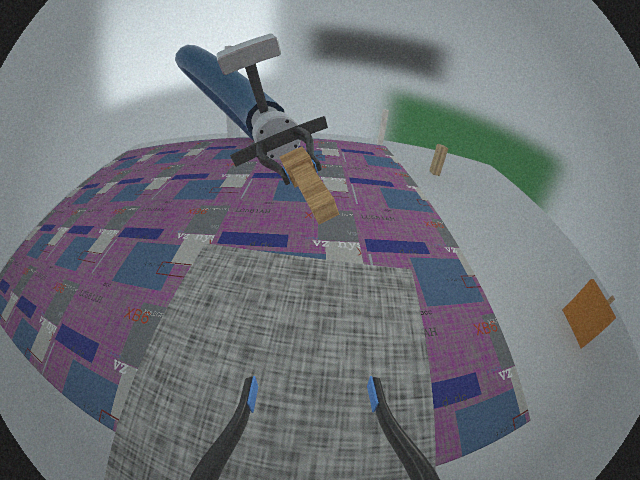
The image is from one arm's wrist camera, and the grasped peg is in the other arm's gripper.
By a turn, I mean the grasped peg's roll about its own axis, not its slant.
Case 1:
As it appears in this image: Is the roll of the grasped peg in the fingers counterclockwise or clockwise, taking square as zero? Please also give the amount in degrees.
4 deg counterclockwise
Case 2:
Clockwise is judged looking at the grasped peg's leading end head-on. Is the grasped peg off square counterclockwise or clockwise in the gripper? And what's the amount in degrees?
4 deg counterclockwise
